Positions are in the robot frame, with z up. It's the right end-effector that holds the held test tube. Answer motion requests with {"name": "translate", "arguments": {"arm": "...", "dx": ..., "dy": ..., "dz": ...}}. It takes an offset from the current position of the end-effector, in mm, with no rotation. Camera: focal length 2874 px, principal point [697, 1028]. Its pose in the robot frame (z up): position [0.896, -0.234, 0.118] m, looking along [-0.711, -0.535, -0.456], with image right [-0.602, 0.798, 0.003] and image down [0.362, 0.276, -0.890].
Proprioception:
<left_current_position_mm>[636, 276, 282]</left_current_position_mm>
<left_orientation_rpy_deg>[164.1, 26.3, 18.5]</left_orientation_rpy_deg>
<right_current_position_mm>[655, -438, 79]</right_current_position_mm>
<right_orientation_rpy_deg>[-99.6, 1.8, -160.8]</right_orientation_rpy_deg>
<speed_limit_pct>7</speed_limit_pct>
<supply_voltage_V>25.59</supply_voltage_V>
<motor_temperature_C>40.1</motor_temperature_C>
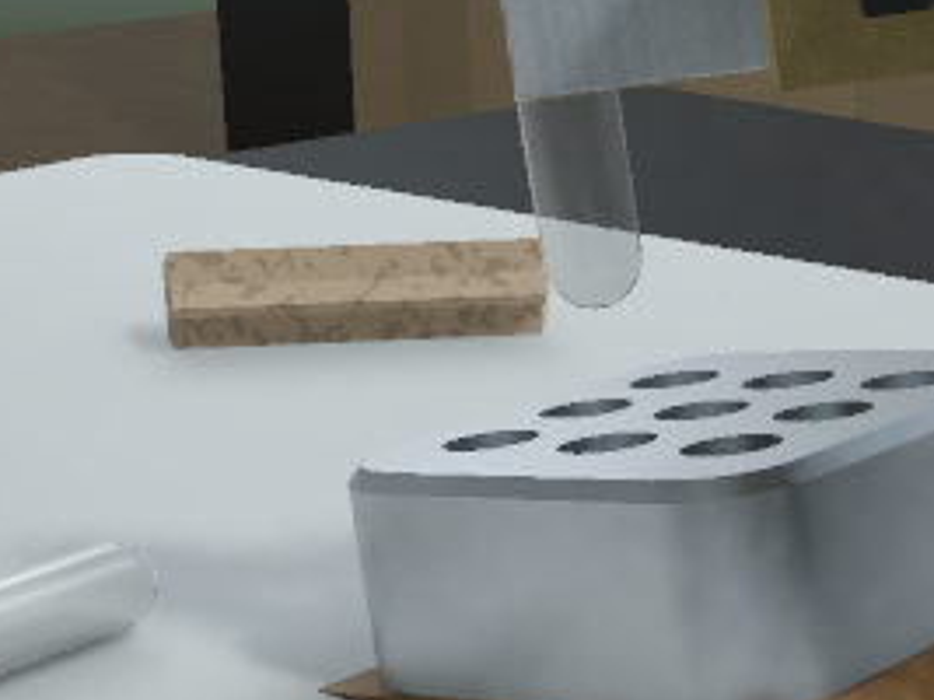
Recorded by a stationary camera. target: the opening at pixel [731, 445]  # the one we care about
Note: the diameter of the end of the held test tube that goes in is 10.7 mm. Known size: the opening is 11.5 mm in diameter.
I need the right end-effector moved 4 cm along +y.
{"name": "translate", "arguments": {"arm": "right", "dx": 0, "dy": 40, "dz": 0}}
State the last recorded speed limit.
7%
